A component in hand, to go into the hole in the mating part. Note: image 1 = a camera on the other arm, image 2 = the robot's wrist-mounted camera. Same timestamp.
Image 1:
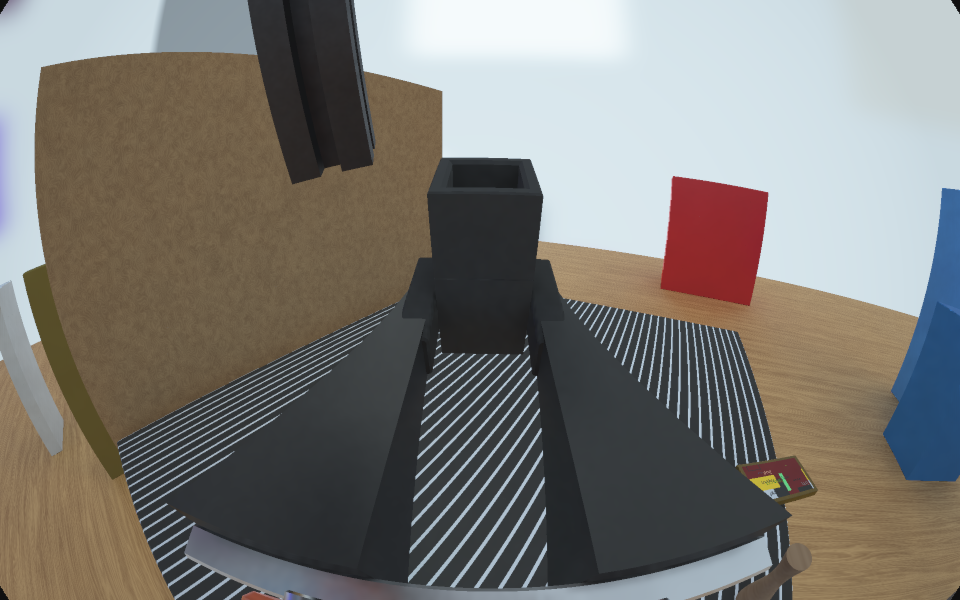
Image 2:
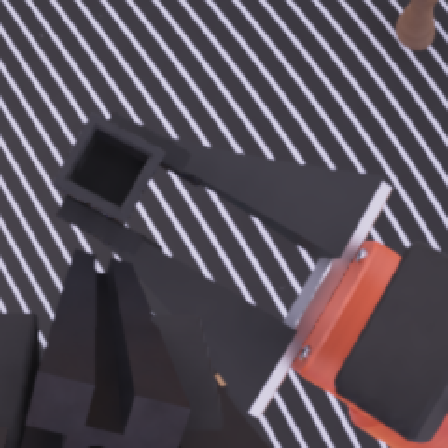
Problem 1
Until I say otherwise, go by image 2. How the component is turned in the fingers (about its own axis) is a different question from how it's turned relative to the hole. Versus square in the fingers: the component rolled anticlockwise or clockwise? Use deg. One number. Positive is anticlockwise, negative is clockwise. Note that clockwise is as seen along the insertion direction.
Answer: -14

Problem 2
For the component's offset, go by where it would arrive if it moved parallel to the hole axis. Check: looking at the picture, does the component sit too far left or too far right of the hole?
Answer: Too far left

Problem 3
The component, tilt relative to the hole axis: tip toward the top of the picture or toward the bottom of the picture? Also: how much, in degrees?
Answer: 4° up

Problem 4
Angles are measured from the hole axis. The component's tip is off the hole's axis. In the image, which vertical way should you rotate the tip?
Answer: Down

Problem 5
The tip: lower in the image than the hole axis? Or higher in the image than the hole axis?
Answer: Lower

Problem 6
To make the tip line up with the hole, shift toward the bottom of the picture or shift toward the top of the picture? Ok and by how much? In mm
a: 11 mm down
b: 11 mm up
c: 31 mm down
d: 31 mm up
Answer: d

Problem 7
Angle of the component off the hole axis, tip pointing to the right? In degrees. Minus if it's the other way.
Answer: -1

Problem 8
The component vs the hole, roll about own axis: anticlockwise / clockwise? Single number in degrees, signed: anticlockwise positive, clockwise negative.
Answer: 14

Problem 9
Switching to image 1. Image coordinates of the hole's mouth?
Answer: [485, 172]

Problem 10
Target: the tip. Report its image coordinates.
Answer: [336, 160]

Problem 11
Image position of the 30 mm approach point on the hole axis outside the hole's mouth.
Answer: [487, 35]

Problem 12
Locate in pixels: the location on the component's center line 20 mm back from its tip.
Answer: [315, 60]

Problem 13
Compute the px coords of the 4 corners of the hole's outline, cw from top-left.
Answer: [452, 161], [519, 162], [525, 187], [445, 185]

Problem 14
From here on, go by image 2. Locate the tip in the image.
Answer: [96, 284]

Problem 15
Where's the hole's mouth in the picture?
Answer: [108, 167]

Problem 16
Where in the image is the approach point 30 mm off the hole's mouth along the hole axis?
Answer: [108, 155]

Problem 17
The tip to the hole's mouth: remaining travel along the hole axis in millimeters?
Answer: 8 mm

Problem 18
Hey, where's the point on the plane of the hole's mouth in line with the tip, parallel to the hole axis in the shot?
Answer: [96, 281]

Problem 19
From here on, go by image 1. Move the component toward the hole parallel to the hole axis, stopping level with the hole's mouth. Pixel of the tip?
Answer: [343, 197]

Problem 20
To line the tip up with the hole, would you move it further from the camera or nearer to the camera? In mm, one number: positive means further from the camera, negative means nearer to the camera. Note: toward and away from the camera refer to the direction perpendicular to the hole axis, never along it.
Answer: 6

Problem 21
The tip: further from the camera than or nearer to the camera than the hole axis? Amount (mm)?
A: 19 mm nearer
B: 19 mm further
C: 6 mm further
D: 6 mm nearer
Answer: D
